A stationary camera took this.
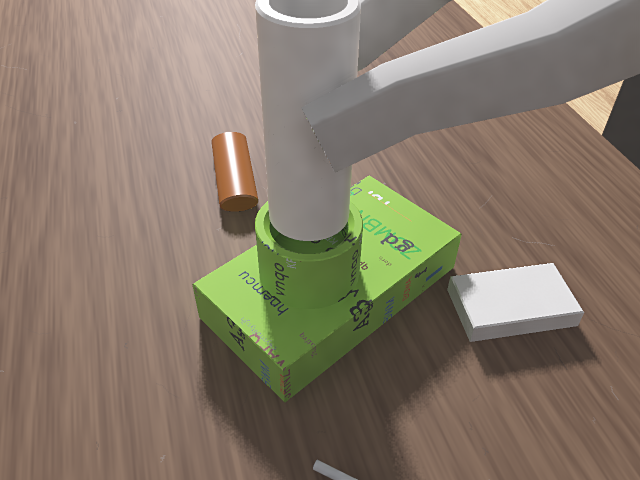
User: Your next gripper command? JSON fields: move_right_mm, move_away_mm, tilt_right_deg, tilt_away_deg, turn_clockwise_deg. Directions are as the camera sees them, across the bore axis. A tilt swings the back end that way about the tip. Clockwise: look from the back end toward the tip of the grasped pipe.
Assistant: {"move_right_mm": 0.0, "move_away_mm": 0.1, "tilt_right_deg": 0, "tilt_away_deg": 0, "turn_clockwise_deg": 0}
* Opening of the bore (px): (309, 221)
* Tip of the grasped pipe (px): (309, 212)
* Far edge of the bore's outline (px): (308, 195)
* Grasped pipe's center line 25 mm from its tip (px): (308, 154)
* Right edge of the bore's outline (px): (348, 221)
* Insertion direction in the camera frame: [-0.01, 0.71, 0.70]
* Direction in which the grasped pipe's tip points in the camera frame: [-0.01, 0.71, 0.70]
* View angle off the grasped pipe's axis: 48 degrees
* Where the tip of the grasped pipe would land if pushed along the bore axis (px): (309, 221)
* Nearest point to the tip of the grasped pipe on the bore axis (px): (309, 212)
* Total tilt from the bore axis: 0 degrees
